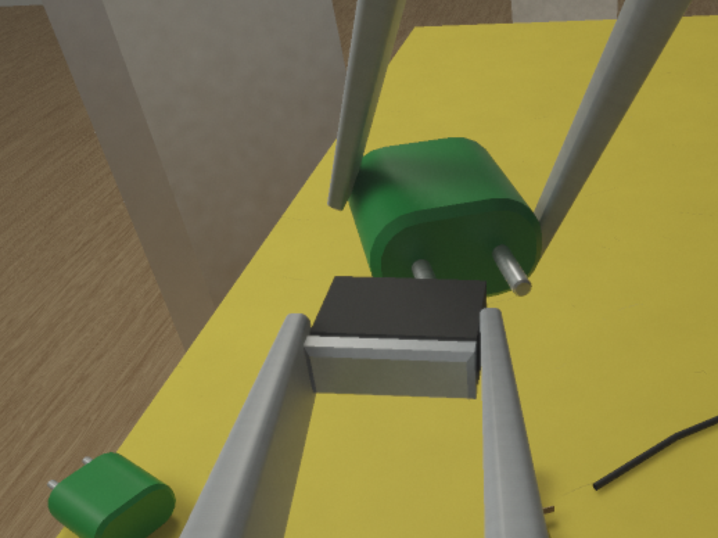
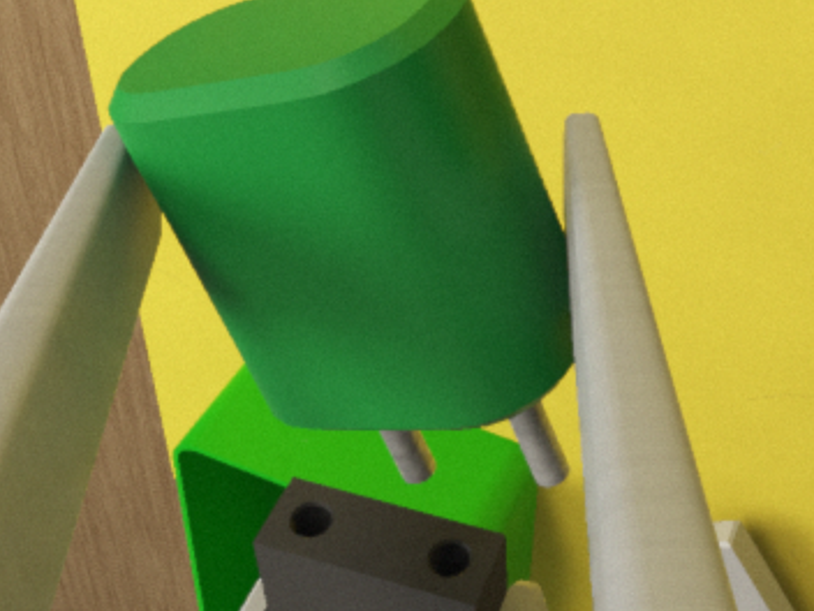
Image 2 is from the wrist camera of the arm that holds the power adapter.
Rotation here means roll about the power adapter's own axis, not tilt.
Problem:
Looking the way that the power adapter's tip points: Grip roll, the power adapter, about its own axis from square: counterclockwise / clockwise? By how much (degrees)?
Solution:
24° clockwise
